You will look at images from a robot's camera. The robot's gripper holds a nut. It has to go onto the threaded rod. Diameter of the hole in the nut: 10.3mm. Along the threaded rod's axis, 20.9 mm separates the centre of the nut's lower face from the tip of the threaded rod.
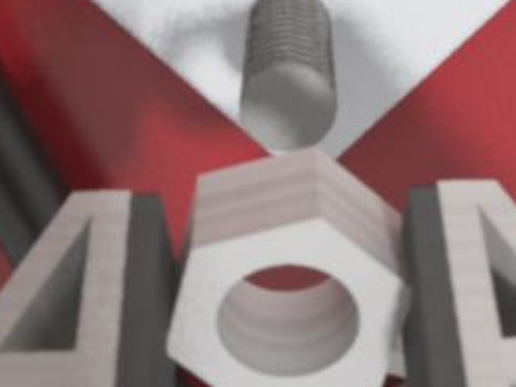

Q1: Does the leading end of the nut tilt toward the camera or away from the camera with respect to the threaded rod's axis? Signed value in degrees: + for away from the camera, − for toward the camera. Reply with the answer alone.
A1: -5

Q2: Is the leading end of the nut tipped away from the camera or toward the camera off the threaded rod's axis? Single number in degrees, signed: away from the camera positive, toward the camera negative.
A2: -5

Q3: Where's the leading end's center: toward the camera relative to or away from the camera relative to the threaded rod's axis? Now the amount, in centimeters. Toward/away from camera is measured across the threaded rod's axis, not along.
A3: 0.00 cm

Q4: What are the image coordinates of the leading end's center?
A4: (286, 240)

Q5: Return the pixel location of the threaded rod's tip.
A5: (288, 110)

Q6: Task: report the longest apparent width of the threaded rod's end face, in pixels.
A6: 97 px

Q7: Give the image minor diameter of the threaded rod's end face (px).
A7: 87 px

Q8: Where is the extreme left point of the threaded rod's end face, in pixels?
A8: (239, 109)

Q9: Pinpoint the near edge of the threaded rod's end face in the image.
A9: (288, 65)

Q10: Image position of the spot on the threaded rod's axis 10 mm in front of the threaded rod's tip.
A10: (287, 165)

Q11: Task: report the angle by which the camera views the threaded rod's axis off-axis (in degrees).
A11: 28°

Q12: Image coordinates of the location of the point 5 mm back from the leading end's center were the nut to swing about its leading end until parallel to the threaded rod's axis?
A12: (285, 281)
